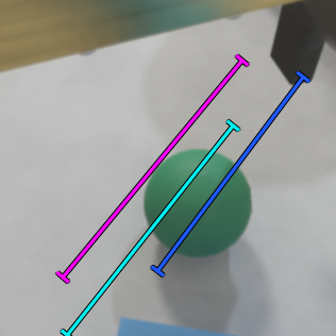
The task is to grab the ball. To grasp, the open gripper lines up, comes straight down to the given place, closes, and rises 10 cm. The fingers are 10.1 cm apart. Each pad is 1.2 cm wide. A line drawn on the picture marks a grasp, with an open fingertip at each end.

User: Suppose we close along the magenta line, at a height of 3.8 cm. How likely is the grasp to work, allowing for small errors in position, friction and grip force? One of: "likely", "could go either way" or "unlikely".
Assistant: unlikely
